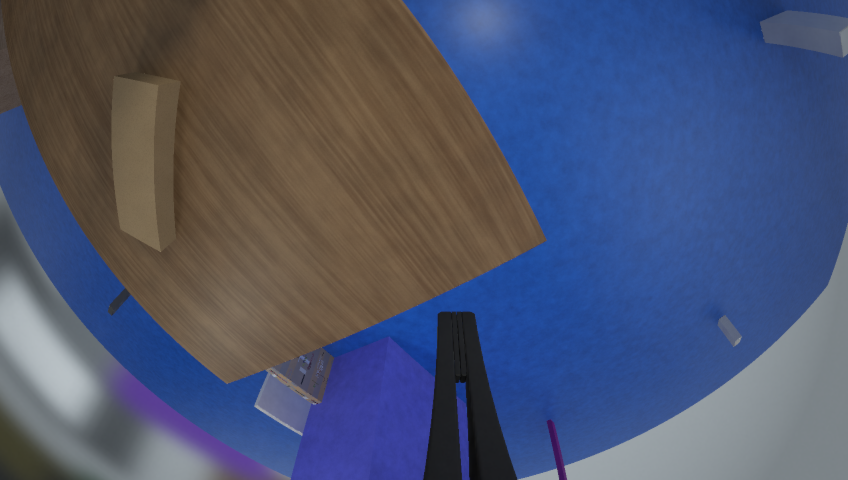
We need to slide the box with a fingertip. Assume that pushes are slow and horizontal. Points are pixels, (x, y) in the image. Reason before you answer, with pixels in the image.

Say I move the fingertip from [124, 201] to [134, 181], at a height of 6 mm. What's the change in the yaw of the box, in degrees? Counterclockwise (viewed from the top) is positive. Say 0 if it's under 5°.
Center of mass: [141, 163]
The line of the push goes through the center of mass.
The fingertip meets that side 52° from head-on, so it slides along it, and the force ends up right of the center of mass.
That turns it counterclockwise.
Answer: 11
